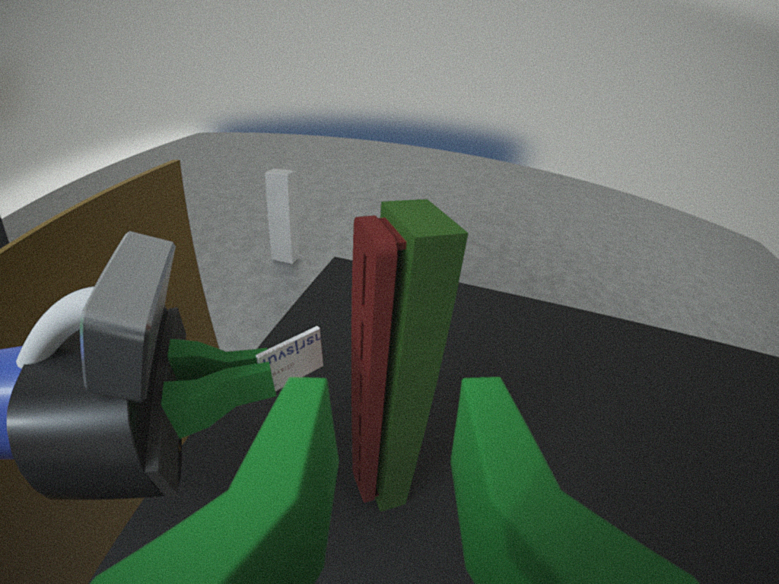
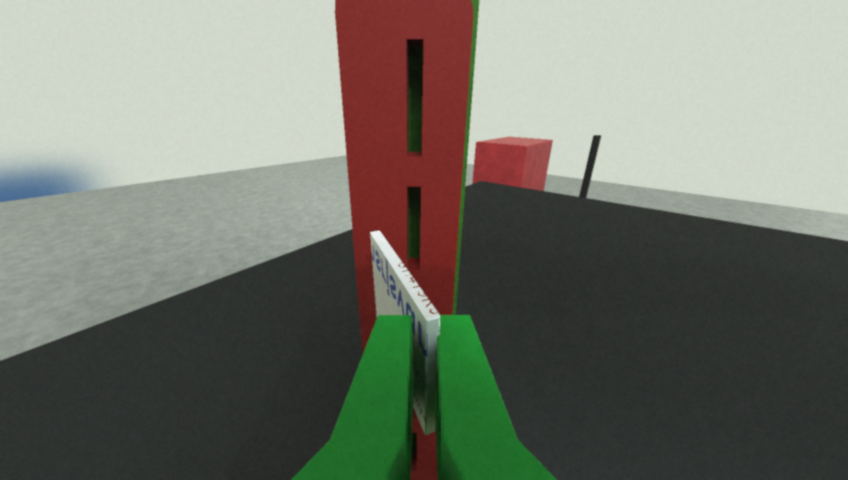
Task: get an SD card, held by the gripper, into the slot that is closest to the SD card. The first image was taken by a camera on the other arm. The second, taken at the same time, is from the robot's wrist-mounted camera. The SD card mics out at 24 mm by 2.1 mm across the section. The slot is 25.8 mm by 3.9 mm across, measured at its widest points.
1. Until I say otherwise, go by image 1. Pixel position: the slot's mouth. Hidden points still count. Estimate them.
(361, 343)
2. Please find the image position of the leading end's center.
(320, 346)
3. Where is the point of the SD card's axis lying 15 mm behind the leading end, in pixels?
(293, 360)
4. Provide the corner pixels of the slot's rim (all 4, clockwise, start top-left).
(361, 319), (363, 324), (362, 365), (360, 360)
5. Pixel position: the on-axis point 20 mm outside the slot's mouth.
(319, 351)
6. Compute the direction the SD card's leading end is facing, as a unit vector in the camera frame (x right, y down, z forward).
[0.72, -0.34, 0.60]
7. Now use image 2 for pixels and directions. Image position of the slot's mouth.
(413, 230)
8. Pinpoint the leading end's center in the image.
(377, 277)
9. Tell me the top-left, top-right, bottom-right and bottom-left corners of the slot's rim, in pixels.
(406, 186), (421, 186), (419, 270), (407, 269)
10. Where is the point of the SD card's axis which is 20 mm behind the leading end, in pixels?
(405, 331)
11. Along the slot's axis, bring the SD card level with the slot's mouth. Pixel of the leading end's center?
(386, 245)
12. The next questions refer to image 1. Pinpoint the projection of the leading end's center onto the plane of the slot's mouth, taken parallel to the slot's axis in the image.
(356, 340)
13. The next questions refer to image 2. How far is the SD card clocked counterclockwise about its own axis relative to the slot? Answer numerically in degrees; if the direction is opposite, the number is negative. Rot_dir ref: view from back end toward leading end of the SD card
1
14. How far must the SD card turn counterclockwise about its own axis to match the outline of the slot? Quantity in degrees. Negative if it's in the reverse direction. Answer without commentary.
-1
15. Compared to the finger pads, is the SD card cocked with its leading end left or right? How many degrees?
22 deg left
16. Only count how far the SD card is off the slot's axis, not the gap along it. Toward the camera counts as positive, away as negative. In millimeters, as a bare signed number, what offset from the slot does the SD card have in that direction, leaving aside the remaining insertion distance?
-6.2
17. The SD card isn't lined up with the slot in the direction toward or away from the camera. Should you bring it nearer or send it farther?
Nearer
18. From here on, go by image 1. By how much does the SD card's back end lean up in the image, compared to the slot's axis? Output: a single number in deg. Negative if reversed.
-16
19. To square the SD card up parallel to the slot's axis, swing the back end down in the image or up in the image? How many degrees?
16 deg up
